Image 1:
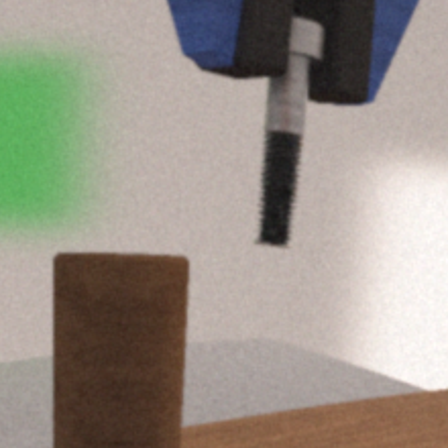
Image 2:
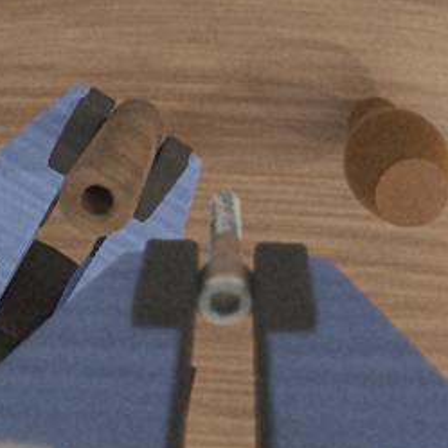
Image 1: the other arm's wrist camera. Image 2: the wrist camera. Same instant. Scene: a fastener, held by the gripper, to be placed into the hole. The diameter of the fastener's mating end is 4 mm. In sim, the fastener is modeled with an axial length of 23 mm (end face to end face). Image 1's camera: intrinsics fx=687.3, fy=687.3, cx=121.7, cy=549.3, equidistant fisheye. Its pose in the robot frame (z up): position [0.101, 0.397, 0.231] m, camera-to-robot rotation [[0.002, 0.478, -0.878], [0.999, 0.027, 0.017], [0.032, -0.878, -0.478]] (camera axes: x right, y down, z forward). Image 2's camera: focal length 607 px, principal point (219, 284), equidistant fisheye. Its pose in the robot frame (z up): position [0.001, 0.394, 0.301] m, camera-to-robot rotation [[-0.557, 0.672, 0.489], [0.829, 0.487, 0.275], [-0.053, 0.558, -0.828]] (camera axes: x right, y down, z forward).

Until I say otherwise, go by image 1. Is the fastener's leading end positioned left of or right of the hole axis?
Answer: right

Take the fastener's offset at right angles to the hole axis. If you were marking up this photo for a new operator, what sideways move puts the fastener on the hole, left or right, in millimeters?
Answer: Left, 13.3 mm

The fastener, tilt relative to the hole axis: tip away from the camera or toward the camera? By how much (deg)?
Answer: away, 2°

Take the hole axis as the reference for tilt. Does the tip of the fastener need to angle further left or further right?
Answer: Further right

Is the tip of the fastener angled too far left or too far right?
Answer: Too far left

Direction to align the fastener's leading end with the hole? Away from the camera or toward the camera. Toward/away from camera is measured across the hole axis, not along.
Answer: toward
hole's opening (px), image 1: (121, 253)
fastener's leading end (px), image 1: (273, 246)
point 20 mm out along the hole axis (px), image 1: (128, 21)
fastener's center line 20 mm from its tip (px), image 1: (290, 52)
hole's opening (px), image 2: (95, 202)
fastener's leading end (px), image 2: (225, 202)
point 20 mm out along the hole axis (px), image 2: (59, 274)
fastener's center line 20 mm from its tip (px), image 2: (225, 286)
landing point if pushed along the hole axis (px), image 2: (225, 198)
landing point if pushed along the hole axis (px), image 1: (272, 261)

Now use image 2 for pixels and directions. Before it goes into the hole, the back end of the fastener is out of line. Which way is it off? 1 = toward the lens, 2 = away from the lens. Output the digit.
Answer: 2

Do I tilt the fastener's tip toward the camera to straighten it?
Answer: No.
